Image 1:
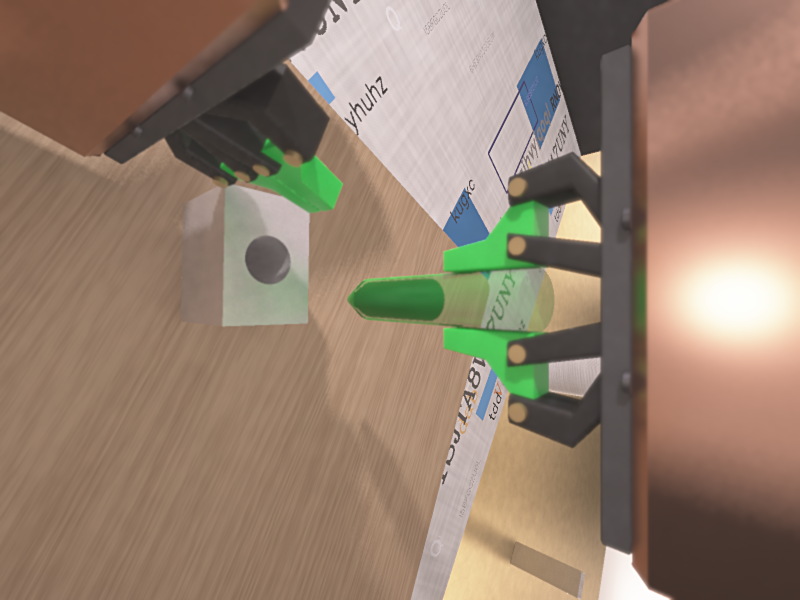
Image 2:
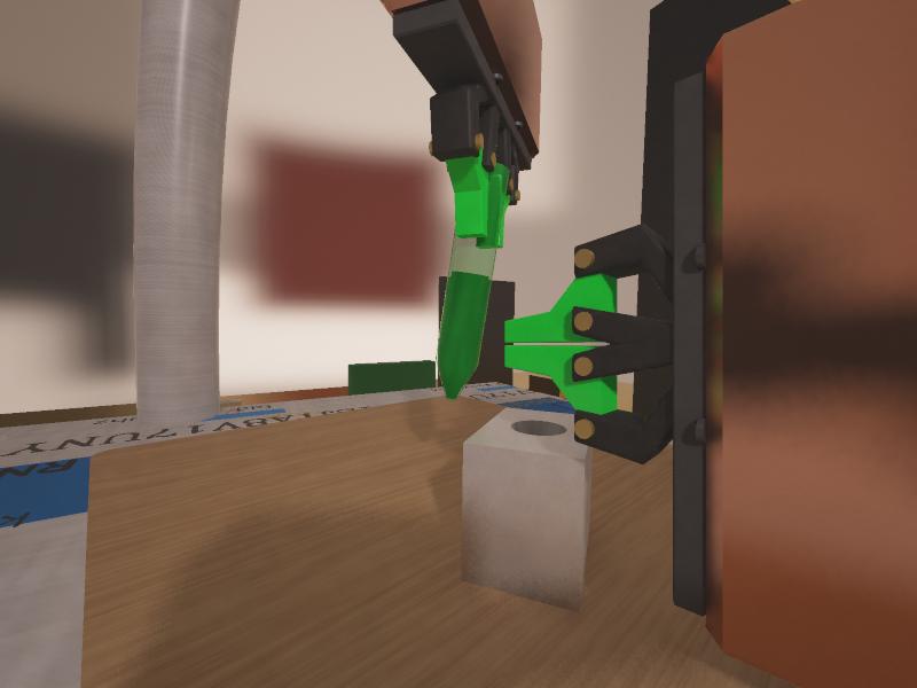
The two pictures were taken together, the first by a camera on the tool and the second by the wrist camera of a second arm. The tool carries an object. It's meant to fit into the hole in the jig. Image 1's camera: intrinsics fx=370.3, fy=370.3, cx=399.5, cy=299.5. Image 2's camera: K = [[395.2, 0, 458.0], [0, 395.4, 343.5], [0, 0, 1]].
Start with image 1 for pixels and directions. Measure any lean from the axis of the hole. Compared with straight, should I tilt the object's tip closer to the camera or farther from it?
Closer to the camera.
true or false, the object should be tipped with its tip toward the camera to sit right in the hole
true
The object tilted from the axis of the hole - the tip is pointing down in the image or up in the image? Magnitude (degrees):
down, 0.5°
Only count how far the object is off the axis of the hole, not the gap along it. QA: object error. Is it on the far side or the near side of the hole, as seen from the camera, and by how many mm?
Far side, 37 mm
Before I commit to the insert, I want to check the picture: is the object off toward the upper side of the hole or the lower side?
It's off toward the lower side in the picture.
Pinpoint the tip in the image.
(351, 299)
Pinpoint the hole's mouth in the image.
(269, 260)
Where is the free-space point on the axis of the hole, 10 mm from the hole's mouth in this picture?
(282, 258)
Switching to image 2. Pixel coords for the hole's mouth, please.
(538, 427)
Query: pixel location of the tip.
(450, 399)
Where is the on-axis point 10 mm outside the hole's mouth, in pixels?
(539, 398)
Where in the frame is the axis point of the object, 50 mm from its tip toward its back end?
(469, 278)
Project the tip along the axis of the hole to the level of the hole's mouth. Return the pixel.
(450, 407)
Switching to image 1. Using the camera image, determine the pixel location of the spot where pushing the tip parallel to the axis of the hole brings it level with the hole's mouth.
(346, 299)
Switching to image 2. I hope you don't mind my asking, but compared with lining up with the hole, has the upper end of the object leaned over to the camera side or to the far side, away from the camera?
Camera side
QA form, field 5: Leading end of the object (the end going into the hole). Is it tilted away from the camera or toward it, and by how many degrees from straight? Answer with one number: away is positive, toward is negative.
2.1°
